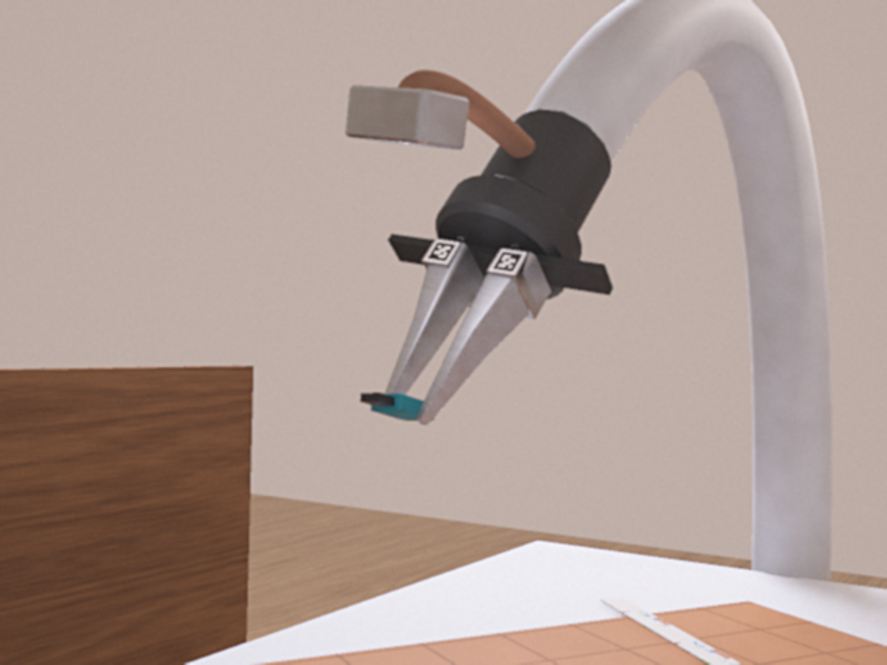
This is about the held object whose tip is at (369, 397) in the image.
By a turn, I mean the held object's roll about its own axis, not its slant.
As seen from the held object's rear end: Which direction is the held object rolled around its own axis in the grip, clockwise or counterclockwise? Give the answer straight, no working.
clockwise
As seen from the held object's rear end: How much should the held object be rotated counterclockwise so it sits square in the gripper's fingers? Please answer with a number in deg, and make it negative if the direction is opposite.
12
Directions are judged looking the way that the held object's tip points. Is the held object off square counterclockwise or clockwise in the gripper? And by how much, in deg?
clockwise, 12°
